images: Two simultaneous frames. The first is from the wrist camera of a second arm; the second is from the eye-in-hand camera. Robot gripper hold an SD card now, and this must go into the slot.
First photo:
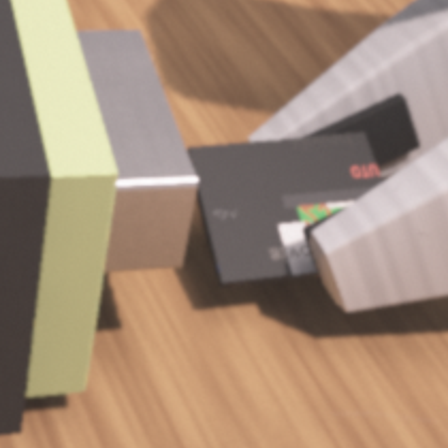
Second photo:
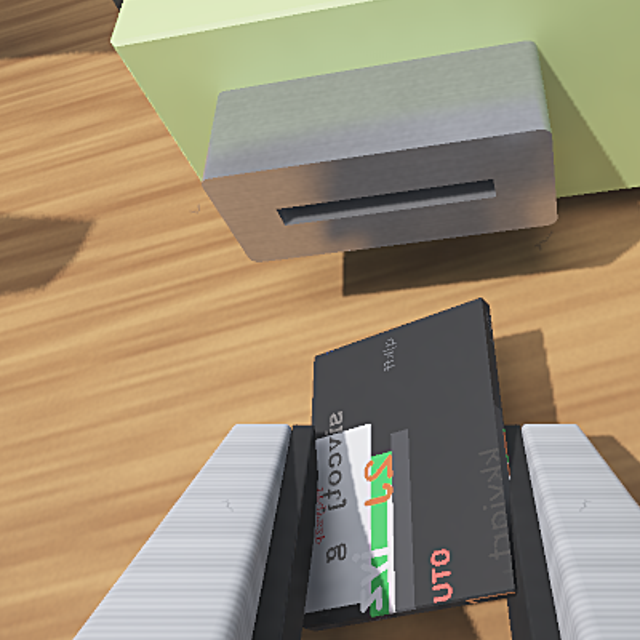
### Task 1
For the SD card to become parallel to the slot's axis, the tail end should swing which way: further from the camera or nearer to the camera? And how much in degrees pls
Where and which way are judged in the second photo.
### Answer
2 degrees further
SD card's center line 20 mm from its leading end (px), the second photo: [403, 491]
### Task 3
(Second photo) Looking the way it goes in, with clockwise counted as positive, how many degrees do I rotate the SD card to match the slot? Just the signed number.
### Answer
+20
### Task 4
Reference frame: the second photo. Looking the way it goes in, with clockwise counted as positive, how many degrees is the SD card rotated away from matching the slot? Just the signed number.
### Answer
-20
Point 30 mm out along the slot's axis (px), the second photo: [383, 458]
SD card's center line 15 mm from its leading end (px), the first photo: [290, 206]
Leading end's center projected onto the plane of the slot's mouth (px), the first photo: [148, 218]
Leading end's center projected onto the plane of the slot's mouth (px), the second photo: [397, 271]
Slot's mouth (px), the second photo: [385, 203]
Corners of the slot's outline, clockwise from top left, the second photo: [275, 209], [493, 178], [496, 196], [284, 225]
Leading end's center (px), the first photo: [202, 215]
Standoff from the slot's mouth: 0.0088 m
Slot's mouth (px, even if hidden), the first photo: [158, 141]
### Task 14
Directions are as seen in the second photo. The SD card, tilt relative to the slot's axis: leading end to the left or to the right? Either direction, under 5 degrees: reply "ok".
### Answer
ok
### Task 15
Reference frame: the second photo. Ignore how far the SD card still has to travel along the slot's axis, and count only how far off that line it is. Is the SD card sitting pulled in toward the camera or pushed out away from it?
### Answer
Pushed out away from the camera, 14.0 mm.
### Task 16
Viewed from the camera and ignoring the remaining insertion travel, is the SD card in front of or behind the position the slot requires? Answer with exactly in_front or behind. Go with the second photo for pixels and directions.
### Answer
behind
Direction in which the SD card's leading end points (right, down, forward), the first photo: [-0.96, 0.03, -0.28]
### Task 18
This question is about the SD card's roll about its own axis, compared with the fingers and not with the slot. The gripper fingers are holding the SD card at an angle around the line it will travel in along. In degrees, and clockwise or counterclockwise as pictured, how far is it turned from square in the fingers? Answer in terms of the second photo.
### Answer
32 degrees, counterclockwise
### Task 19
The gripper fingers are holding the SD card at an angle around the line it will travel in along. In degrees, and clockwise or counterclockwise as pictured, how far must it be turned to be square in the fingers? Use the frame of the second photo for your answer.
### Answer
32 degrees, clockwise
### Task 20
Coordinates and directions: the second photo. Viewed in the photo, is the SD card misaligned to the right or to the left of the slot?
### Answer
Right
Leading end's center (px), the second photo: [398, 330]
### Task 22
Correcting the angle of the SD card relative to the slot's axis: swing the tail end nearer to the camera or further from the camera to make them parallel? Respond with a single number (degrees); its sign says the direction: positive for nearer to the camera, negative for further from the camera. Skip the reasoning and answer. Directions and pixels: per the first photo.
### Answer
0
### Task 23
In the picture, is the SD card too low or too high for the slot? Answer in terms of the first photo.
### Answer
It's too low in the picture.
